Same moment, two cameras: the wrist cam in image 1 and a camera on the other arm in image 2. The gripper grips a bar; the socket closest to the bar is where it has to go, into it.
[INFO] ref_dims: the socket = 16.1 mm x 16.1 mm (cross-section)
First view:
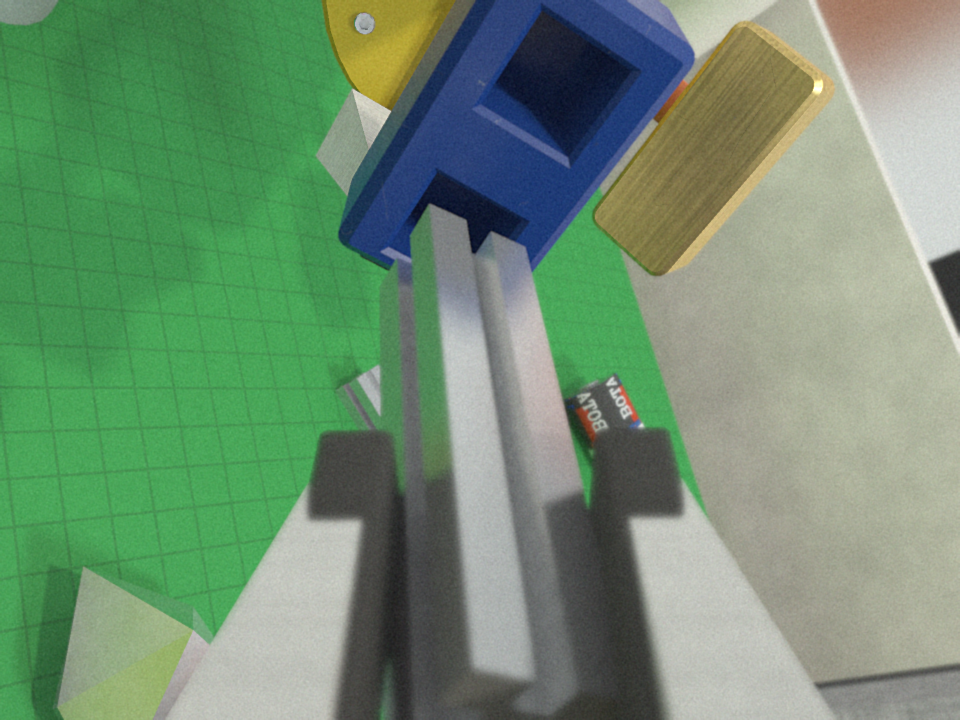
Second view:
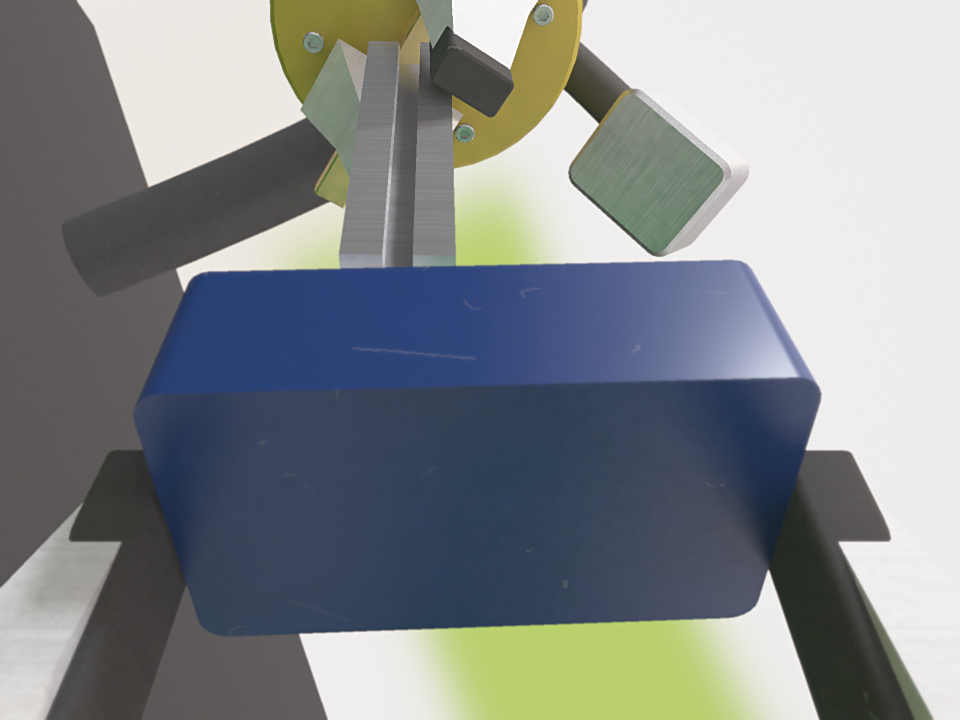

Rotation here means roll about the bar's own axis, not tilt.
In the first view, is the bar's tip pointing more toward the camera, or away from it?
Away
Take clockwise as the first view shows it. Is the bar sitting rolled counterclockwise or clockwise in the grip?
Clockwise
